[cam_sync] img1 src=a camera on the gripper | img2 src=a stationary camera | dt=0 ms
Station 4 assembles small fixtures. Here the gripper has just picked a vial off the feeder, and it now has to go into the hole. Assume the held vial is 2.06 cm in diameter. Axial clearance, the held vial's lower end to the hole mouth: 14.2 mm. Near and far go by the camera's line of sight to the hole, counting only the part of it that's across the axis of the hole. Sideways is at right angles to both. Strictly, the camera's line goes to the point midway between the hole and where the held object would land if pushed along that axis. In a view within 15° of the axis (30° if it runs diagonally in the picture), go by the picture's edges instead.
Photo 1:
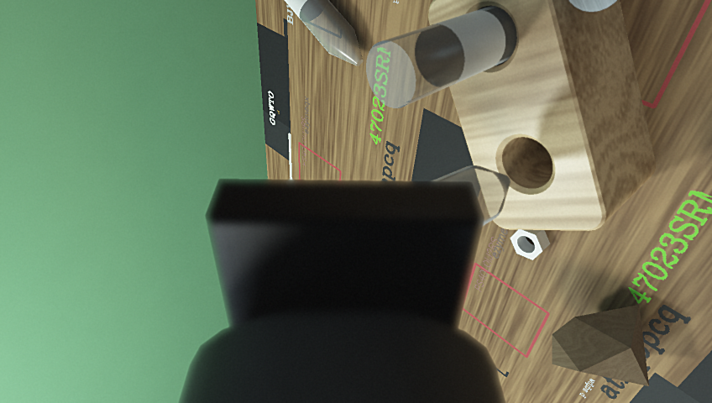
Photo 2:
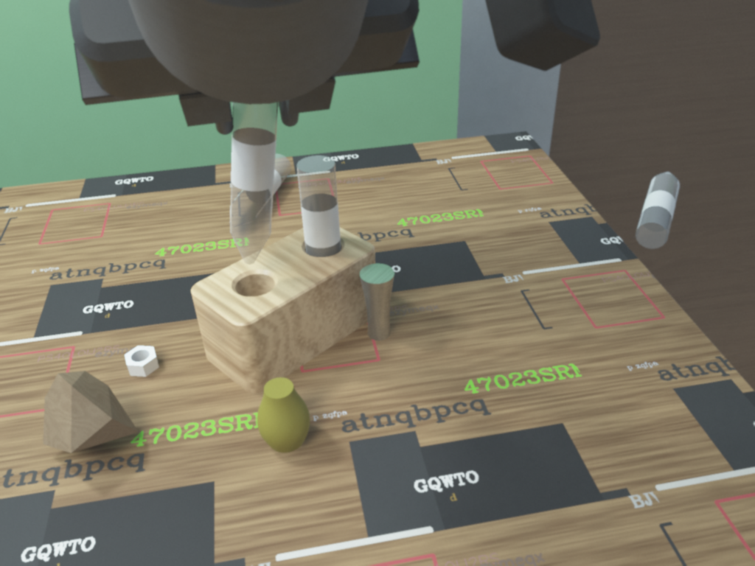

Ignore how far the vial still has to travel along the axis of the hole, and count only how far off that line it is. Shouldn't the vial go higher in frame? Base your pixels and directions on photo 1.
Yes
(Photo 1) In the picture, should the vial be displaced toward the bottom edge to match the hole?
No
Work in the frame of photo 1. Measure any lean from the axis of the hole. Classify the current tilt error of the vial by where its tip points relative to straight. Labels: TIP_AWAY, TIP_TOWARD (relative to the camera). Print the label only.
TIP_AWAY
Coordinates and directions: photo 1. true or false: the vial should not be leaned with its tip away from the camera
true
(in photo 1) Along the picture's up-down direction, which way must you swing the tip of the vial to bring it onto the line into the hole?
Upward
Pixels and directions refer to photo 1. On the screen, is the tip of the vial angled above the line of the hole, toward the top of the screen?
No
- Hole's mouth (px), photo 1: [524, 164]
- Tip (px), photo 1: [503, 181]
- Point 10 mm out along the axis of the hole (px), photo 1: [510, 174]
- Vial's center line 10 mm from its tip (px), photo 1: [490, 188]
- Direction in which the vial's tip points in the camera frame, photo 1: [0.70, -0.27, 0.66]
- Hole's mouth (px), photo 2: [254, 282]
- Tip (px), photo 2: [249, 261]
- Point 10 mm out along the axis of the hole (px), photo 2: [252, 267]
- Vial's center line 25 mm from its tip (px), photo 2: [251, 220]
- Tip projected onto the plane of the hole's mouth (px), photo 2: [253, 283]
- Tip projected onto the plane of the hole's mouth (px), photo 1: [523, 167]
